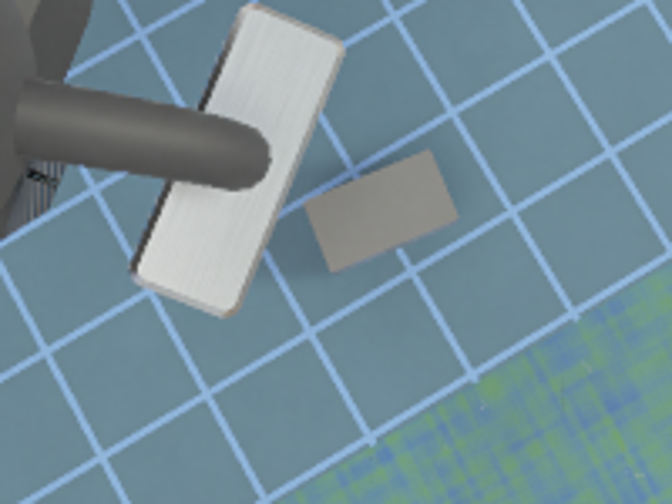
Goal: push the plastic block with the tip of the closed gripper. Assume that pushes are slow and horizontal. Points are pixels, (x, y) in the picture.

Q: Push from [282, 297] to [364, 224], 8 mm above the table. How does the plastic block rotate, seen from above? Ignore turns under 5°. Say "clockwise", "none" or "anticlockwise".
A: none
